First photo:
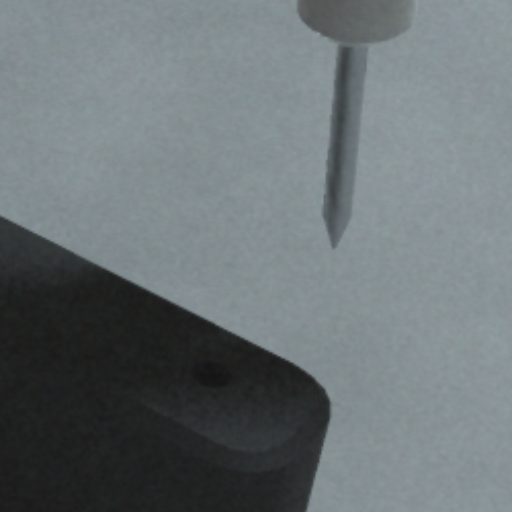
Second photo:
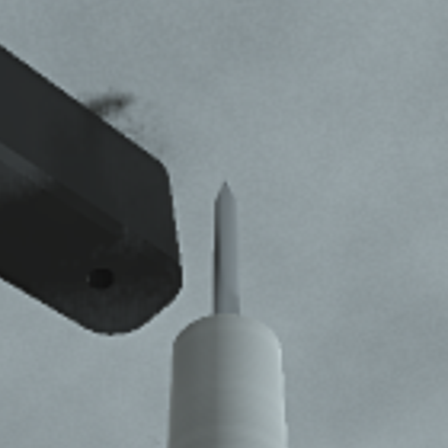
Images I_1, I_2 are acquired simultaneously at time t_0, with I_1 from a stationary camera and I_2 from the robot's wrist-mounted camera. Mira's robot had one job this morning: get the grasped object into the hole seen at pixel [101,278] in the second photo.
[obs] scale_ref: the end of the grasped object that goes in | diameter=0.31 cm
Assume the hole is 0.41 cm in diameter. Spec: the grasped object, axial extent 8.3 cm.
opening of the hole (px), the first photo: (211, 374)
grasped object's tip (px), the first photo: (334, 247)
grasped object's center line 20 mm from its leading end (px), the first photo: (348, 98)
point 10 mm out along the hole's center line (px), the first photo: (227, 299)
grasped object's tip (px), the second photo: (226, 182)
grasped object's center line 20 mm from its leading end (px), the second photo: (226, 283)
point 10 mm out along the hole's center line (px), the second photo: (102, 327)
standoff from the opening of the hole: 2.1 mm
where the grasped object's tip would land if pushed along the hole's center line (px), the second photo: (224, 173)
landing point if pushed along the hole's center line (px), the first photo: (330, 262)
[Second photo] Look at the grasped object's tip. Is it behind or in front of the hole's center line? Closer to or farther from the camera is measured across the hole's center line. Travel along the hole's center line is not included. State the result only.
in front
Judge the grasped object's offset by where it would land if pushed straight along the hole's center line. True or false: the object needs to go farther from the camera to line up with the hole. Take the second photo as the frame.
True
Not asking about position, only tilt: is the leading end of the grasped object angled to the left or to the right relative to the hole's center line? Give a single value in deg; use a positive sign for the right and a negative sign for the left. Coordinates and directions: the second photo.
7
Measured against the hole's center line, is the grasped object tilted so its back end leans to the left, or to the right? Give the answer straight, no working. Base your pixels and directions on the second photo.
left
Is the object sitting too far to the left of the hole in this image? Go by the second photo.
No
